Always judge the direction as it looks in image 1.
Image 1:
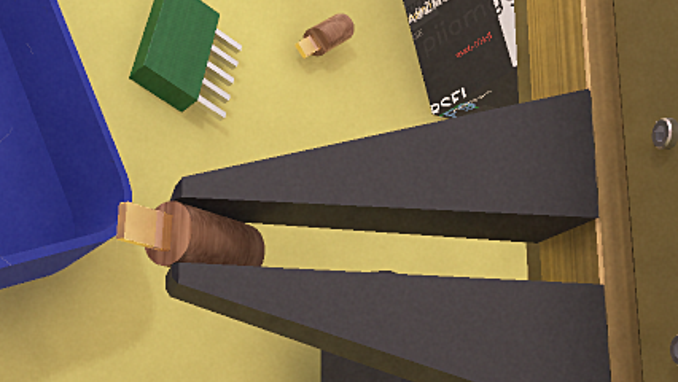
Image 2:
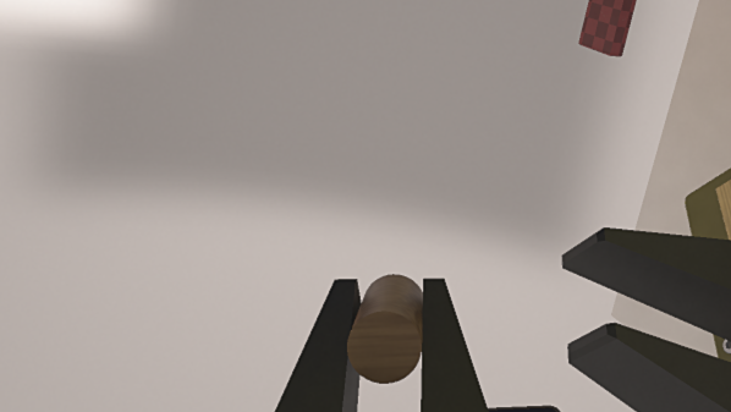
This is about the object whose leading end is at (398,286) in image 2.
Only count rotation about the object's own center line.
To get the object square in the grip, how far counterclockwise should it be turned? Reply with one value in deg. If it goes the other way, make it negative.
2
